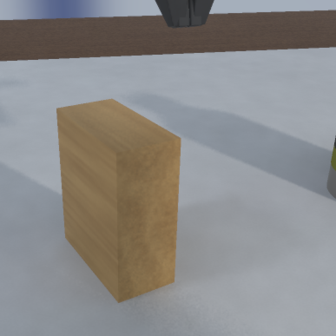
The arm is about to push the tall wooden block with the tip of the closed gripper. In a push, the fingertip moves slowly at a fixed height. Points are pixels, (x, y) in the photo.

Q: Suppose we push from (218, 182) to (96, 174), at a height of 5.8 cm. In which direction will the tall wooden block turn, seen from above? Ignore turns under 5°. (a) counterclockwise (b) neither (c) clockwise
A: c
